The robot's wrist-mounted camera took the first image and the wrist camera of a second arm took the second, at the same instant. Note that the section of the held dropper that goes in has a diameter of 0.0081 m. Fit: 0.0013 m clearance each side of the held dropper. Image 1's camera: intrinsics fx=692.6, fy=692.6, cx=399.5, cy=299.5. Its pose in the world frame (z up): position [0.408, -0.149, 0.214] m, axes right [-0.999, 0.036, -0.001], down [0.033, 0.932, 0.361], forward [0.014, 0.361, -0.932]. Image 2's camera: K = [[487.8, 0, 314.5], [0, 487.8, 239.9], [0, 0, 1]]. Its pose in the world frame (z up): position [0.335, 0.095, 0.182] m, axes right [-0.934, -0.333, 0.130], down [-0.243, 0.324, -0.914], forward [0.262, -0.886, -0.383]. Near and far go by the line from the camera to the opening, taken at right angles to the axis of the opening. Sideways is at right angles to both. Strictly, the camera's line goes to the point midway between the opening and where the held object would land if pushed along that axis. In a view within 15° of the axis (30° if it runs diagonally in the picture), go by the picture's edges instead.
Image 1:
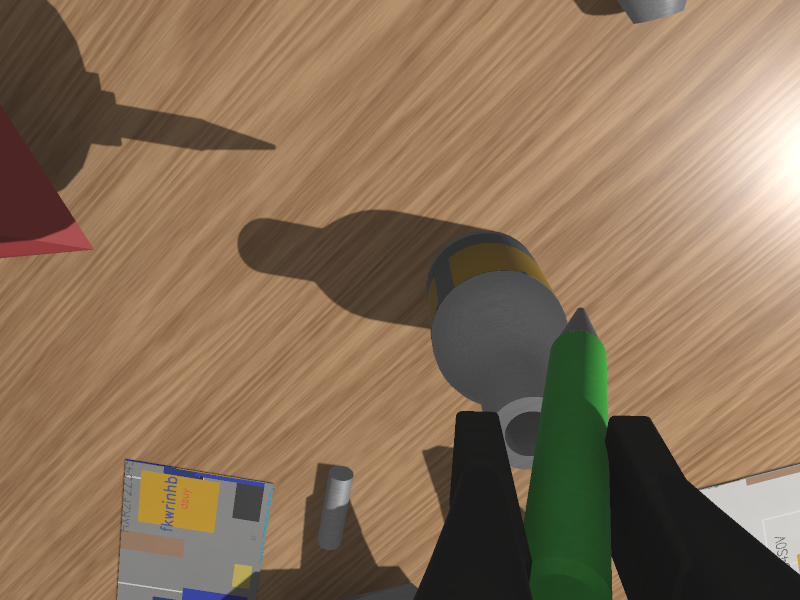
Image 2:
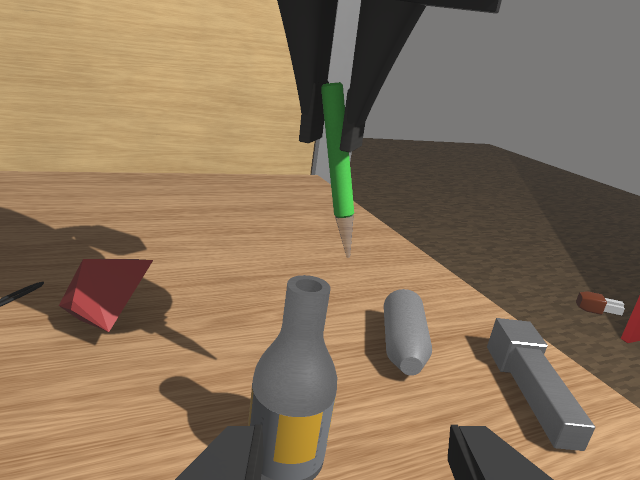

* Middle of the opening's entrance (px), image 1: (530, 434)
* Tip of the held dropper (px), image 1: (580, 311)
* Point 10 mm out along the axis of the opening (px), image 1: (539, 462)
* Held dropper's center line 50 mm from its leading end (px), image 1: (571, 458)
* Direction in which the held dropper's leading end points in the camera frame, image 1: [0.26, -0.34, 0.90]
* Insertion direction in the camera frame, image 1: [0.00, -0.36, 0.93]
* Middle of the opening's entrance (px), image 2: (308, 285)
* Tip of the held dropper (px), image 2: (348, 257)
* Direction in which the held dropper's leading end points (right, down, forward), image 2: [0.11, 0.95, 0.29]
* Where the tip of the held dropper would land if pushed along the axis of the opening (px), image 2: (347, 264)
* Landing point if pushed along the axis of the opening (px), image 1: (576, 304)
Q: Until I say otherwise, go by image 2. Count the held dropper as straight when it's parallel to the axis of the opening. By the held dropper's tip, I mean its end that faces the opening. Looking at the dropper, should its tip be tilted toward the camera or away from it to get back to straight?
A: away
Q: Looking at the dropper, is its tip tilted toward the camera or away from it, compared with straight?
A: toward
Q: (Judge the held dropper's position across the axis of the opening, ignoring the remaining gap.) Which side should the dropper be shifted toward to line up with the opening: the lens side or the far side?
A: the lens side
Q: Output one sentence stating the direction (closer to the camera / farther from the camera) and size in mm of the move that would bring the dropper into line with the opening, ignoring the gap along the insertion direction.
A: Move it 25.7 mm closer to the camera.
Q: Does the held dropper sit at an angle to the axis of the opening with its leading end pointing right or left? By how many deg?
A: Right, 14 degrees
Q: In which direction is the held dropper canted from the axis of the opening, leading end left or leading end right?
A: Right
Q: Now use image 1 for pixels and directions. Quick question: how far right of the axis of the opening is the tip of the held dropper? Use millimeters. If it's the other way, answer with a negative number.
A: 18.5
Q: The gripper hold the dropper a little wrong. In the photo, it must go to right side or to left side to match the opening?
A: Left side
